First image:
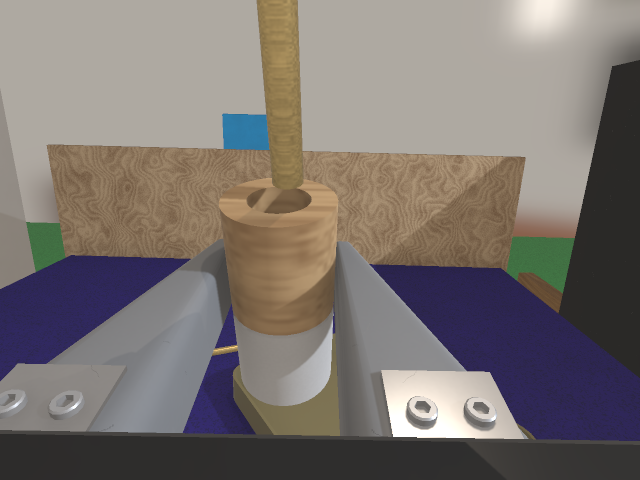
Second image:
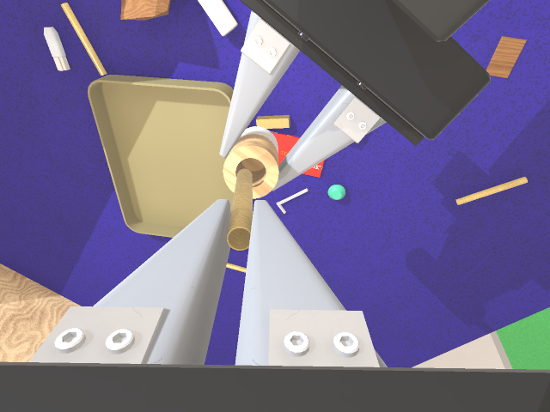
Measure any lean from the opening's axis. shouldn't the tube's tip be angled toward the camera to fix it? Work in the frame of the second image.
yes
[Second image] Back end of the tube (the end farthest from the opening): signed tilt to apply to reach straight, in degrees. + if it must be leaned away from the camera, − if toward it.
4°
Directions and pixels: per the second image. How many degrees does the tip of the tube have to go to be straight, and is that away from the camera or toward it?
4°, toward the camera
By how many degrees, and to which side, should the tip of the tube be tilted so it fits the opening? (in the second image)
3° to the right
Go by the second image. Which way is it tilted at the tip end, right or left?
left
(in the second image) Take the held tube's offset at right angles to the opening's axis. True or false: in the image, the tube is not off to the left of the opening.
False
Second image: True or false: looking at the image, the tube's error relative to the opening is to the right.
False
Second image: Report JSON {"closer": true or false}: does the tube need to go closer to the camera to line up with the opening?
{"closer": true}
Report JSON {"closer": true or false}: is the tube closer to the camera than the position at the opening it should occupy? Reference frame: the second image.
{"closer": false}
